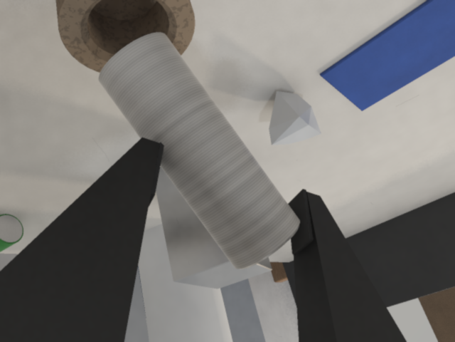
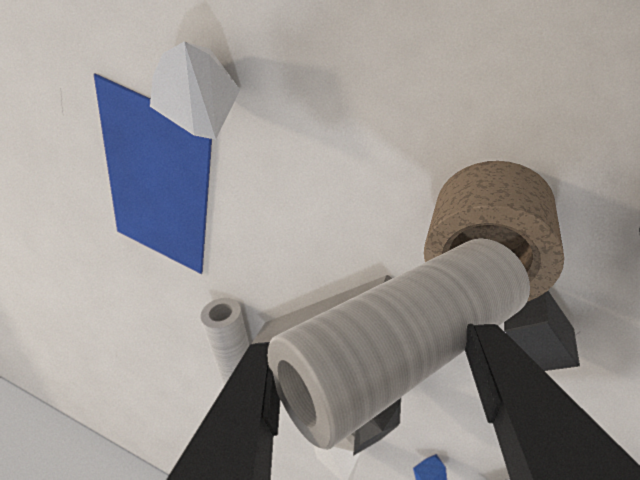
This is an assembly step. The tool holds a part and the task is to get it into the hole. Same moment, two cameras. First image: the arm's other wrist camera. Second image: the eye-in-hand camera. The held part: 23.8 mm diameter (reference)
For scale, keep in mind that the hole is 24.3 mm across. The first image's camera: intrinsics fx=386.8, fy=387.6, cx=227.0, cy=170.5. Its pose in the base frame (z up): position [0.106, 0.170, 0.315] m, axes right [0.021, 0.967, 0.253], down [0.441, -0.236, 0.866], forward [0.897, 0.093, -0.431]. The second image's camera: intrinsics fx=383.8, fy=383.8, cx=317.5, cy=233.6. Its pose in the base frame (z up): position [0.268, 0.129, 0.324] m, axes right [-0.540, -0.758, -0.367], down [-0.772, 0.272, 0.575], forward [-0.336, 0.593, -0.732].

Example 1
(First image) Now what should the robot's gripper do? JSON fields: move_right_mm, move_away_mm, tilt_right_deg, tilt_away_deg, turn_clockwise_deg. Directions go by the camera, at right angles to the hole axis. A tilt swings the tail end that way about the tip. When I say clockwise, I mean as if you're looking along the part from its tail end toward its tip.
{"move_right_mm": 0.7, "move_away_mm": -1.5, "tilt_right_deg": -24, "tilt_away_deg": -23, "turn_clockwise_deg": 0}
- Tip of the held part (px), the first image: (133, 59)
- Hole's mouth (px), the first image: (130, 31)
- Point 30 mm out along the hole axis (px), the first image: (146, 111)
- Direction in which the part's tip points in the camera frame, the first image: [-0.59, -0.81, -0.02]
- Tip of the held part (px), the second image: (488, 277)
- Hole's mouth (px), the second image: (488, 260)
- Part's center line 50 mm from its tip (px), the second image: (360, 354)
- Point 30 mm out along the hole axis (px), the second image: (484, 334)
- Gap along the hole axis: 9.8 mm
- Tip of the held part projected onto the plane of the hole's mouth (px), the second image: (489, 256)
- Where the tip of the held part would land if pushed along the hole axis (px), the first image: (129, 35)
